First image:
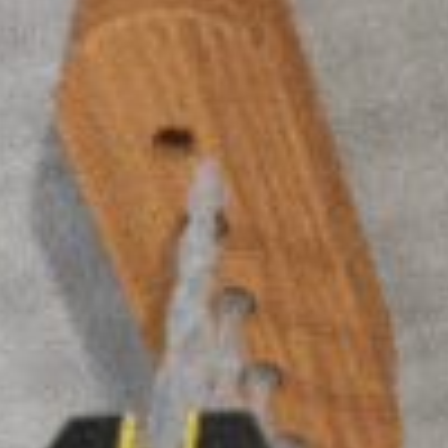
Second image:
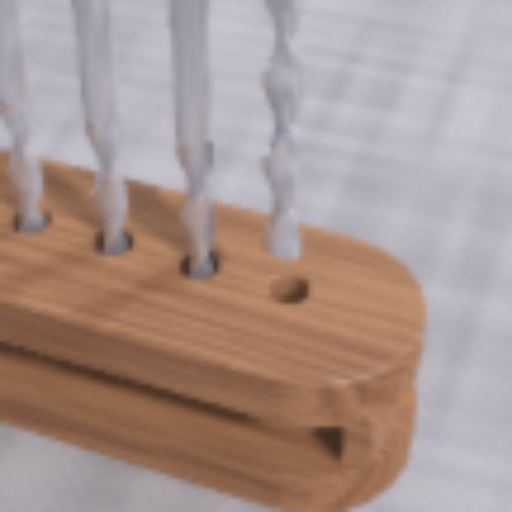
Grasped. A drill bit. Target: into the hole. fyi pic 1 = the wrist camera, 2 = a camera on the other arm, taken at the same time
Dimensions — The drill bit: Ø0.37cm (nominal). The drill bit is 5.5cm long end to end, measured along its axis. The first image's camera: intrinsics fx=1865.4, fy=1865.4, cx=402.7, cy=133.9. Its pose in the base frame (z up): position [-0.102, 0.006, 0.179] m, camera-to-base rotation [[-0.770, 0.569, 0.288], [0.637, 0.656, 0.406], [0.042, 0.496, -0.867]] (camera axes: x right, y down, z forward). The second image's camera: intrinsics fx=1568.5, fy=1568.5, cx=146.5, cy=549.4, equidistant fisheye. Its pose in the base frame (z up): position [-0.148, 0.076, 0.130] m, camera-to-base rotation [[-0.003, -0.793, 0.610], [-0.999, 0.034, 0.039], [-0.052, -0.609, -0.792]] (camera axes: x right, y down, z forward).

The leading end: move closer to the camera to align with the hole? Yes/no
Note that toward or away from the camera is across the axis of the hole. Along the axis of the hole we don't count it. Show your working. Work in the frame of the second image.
The second image: leading end at (281, 251), hole at (288, 288)
The first image: leading end at (211, 175), hole at (174, 146)
Let g be the gap along the axis, d the offset away from the second image's camera, and s the offset to the right in the second image
s ≈ -0.7 mm
In the second image it looks 3.5 mm out along the axis: 0.73 g + 0.68 d = 3.5
In the first image it looks 3.8 mm across the axis (right is positive): -0.71 d - 0.71 s = 3.8
Solving: g = 9.1 mm, d = -4.7 mm
=> no

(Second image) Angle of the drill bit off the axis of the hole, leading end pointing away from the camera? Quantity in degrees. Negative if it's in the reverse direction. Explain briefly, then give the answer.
If it were straight, the drill bit would be seen about 48° from end-on
It's seen about 51° from end-on
Its tail end leans 51 - 48 = 3° farther from the camera, so its leading end points closer to the camera
=> -3
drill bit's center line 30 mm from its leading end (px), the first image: (179, 378)
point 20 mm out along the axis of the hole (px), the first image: (159, 259)
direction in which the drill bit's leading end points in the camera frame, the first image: [0.00, -0.52, 0.85]
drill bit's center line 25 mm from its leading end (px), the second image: (283, 27)
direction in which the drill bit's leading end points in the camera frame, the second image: [0.05, 0.65, 0.76]
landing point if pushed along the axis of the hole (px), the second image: (280, 320)
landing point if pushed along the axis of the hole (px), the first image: (216, 126)

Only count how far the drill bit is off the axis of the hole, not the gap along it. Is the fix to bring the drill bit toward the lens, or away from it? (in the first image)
Away from the lens, 2.7 mm.

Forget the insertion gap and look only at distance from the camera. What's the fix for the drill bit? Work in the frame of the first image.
Move it away from the camera.
